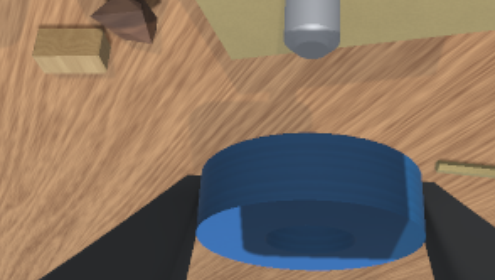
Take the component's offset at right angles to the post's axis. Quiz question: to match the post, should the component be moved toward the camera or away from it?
Away from it
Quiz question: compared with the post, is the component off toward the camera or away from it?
Toward it
